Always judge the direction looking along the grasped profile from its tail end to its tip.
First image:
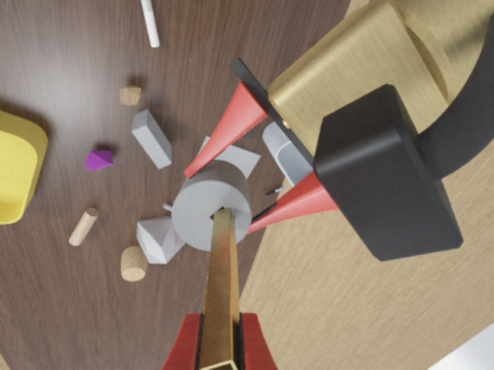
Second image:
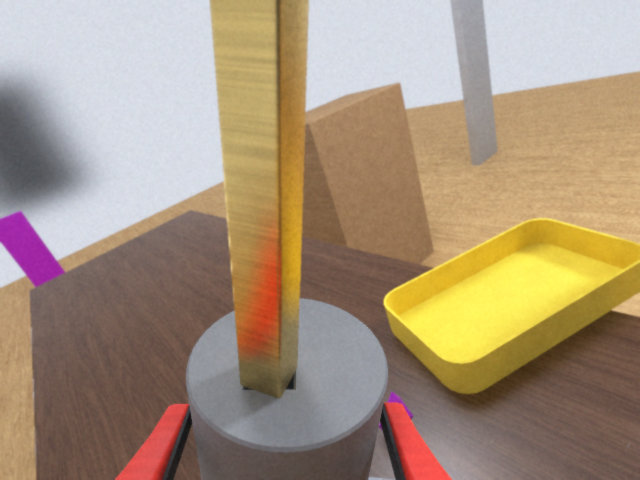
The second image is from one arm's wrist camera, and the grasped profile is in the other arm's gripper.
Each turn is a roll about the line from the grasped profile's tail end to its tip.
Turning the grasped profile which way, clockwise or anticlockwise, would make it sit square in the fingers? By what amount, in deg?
Clockwise, 21°
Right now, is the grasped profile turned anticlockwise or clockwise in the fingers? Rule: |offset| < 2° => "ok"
Anticlockwise
